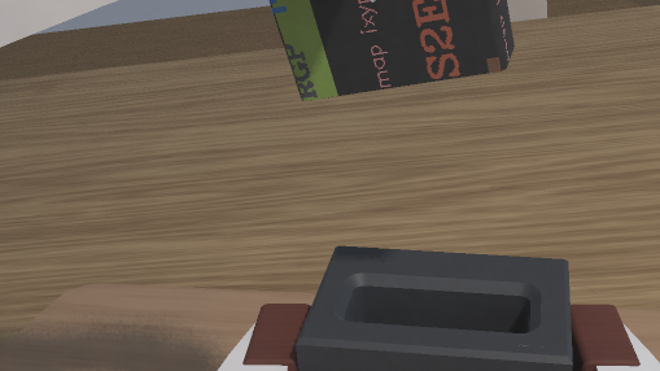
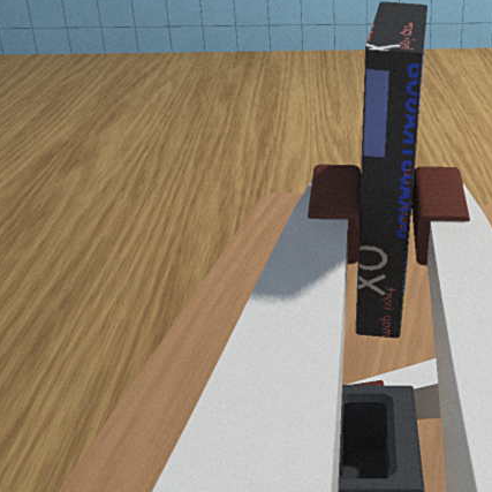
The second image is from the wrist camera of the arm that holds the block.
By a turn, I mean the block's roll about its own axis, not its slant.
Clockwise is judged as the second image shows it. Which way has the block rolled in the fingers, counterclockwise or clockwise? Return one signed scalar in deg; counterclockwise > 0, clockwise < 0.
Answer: -6

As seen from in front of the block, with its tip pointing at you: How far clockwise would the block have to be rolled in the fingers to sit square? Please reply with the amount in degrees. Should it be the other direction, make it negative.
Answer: 6

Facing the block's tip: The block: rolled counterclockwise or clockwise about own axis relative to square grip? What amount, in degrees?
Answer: 6° counterclockwise

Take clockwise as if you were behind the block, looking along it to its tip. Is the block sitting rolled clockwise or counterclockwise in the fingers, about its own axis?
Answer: Clockwise
